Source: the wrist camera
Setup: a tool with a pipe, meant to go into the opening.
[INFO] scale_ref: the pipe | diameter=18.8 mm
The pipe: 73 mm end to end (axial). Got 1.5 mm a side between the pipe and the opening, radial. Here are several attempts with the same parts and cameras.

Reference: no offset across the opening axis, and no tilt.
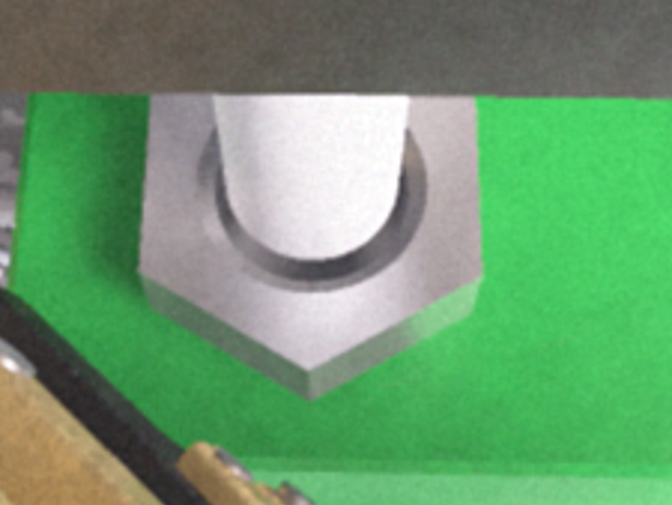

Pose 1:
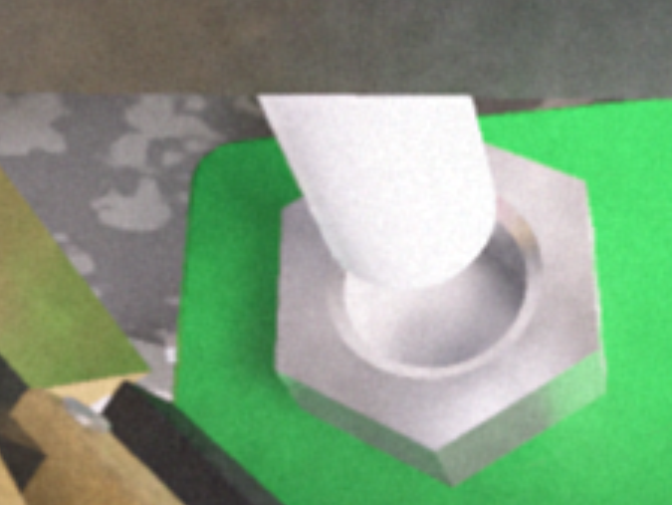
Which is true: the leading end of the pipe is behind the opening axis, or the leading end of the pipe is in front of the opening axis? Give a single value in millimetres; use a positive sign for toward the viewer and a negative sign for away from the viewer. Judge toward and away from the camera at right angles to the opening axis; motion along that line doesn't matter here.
0.4
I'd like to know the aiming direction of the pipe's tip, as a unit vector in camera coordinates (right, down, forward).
[0.24, 0.53, 0.81]

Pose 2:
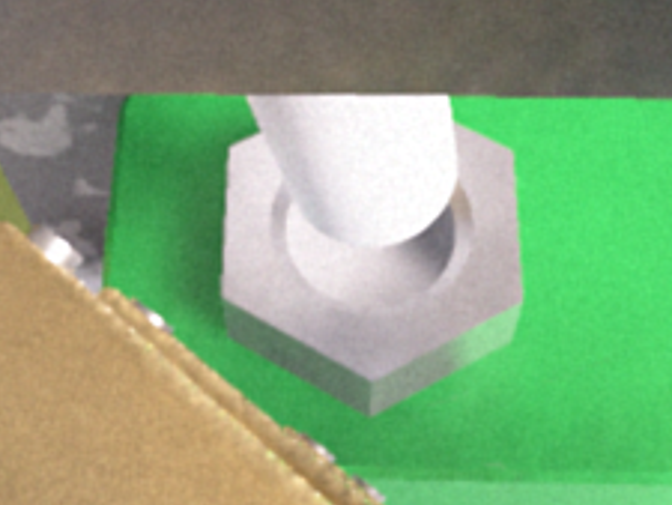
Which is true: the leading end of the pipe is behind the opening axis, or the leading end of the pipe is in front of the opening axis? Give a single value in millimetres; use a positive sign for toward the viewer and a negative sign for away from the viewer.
5.6
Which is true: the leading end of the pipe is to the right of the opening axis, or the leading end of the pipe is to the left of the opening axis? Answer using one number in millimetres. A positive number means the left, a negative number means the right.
0.6
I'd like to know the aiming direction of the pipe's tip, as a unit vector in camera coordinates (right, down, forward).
[0.16, 0.39, 0.91]

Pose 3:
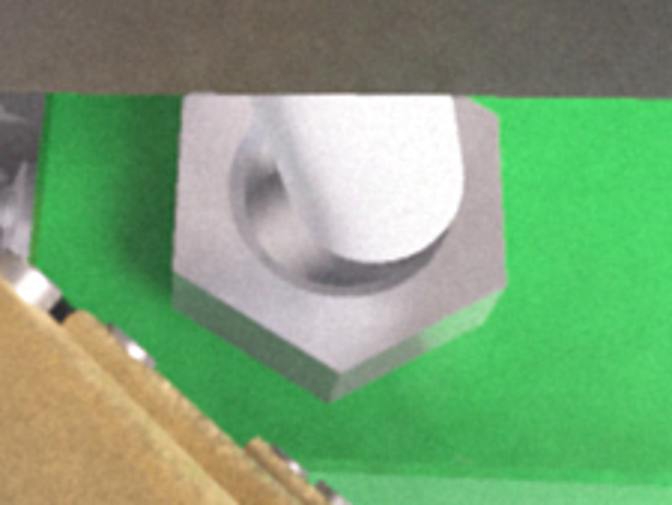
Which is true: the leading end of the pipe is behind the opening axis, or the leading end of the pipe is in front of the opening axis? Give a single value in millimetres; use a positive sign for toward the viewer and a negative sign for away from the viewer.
0.4
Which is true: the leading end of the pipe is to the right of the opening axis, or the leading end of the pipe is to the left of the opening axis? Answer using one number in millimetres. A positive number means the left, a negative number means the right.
-3.4
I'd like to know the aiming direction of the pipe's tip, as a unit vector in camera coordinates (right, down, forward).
[0.17, 0.44, 0.88]
